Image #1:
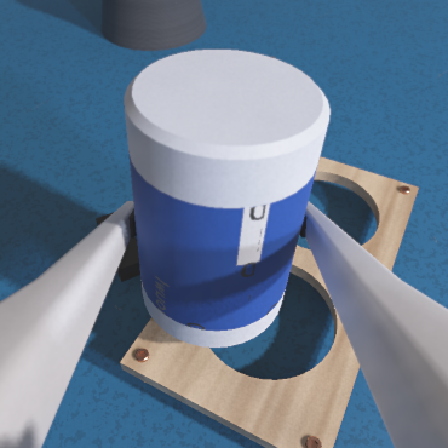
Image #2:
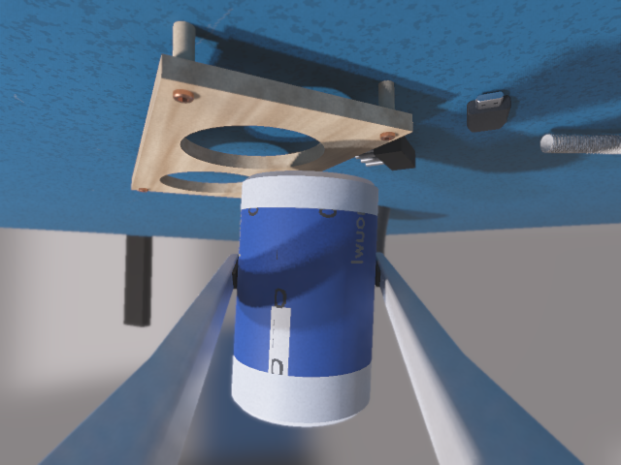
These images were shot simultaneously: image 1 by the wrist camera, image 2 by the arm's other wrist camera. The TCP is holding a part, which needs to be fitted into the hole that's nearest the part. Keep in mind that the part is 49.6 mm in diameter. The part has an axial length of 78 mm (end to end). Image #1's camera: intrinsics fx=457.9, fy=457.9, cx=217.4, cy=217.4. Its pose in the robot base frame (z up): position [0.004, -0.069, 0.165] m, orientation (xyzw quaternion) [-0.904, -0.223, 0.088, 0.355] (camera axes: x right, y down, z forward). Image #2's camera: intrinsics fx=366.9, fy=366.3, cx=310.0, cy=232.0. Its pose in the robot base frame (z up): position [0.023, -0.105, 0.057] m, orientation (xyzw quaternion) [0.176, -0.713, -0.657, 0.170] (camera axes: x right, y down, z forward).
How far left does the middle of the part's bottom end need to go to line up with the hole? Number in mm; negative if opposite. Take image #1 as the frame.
-21
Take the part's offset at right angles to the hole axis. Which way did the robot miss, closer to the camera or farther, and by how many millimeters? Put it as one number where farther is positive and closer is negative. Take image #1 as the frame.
+2 mm
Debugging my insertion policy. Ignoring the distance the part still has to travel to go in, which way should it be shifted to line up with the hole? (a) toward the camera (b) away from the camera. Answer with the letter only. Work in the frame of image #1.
a
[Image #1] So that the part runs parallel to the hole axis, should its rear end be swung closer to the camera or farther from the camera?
Closer
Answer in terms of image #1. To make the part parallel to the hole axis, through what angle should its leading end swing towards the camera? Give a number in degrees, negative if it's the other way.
-3
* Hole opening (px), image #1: [267, 313]
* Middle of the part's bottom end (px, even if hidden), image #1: [212, 288]
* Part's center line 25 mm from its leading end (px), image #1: [216, 240]
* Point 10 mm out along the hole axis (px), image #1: [269, 298]
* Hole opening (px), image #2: [254, 151]
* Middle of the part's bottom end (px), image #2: [310, 183]
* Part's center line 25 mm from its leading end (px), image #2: [307, 250]
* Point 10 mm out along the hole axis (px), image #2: [254, 178]
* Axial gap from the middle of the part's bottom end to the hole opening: 11 mm
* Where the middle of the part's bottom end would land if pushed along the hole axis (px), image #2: [310, 153]
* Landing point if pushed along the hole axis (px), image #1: [212, 304]
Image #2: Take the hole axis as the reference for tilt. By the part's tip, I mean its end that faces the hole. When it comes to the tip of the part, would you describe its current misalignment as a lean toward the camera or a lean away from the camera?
Toward
